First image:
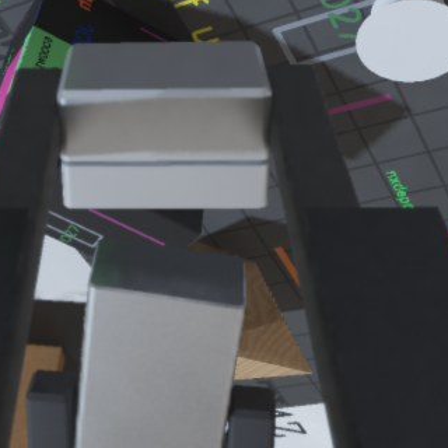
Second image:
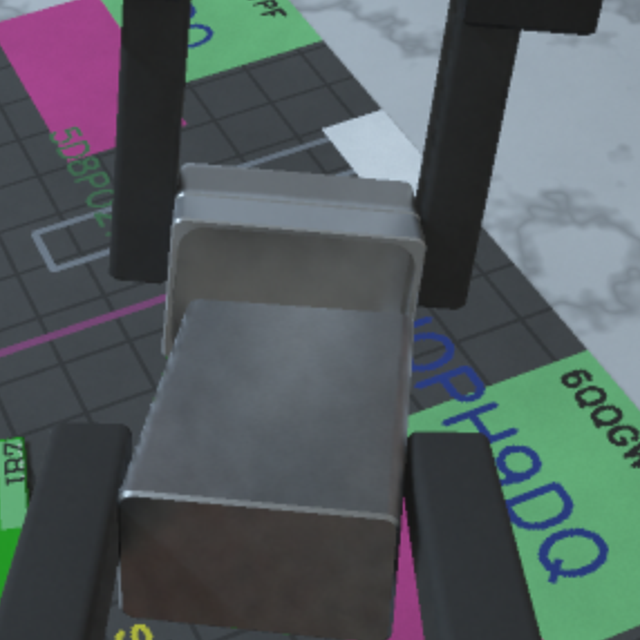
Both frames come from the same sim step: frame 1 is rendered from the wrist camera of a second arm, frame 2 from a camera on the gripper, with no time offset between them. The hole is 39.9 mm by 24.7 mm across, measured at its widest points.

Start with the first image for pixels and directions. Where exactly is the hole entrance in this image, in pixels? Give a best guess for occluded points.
(164, 176)
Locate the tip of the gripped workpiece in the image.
(168, 270)
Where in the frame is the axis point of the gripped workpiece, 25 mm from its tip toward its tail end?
(158, 358)
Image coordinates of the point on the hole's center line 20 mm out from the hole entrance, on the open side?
(166, 253)
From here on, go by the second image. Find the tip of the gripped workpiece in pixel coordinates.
(297, 361)
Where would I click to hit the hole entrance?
(290, 301)
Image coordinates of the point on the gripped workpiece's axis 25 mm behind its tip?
(280, 444)
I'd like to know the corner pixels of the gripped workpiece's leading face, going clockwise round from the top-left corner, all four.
(190, 299), (411, 316), (403, 422), (189, 404)
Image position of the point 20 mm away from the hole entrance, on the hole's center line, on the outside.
(292, 357)
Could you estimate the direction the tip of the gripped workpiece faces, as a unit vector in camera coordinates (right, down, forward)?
[0.17, -0.47, 0.86]
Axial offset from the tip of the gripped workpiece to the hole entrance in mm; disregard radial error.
24 mm
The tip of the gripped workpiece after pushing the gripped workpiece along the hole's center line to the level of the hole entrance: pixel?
(295, 294)
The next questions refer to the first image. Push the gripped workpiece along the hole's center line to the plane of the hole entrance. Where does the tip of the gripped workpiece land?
(167, 179)
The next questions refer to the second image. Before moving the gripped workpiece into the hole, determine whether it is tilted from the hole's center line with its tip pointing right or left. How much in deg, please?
6.5 deg right
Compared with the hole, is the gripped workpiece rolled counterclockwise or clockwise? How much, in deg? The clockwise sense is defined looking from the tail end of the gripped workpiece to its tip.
4.2 deg counterclockwise
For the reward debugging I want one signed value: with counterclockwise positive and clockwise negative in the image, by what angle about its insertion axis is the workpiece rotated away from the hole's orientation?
4.2°
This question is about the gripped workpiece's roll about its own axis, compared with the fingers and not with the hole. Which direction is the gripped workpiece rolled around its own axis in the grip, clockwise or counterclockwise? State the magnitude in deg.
0.5 deg clockwise
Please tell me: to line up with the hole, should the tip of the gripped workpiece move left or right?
left
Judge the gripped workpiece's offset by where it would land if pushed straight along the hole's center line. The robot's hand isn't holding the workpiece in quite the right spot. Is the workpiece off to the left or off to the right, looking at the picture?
It's off to the right.
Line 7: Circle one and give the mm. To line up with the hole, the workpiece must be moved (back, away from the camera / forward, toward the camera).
Back, away from the camera, 1 mm
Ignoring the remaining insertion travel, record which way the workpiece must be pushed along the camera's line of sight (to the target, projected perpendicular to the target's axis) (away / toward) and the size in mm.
Away, 1 mm
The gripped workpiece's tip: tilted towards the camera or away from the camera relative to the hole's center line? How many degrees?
0.7 deg away
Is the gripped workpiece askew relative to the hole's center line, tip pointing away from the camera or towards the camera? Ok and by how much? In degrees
0.7 deg away
